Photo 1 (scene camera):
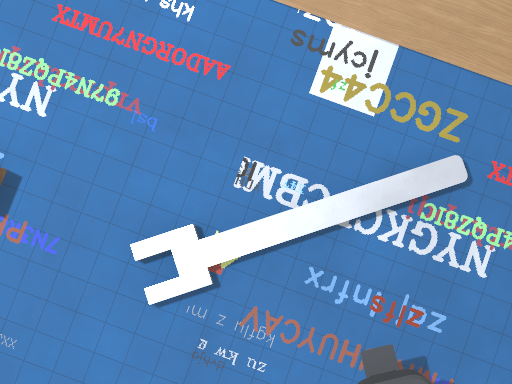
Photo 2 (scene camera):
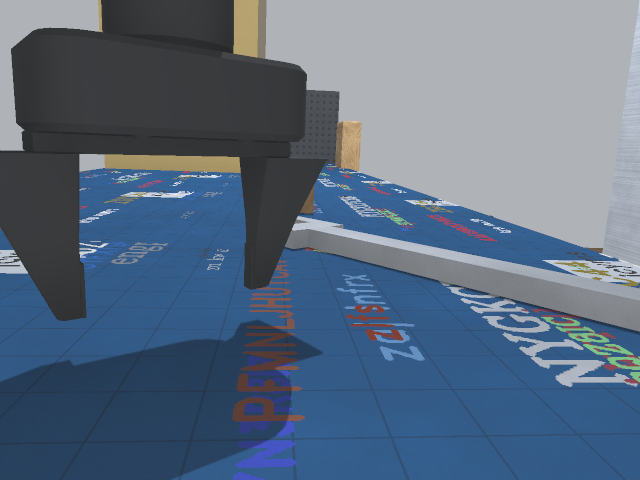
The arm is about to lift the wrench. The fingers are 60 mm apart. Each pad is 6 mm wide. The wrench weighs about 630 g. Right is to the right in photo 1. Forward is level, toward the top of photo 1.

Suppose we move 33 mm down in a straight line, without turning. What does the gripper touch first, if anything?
The table
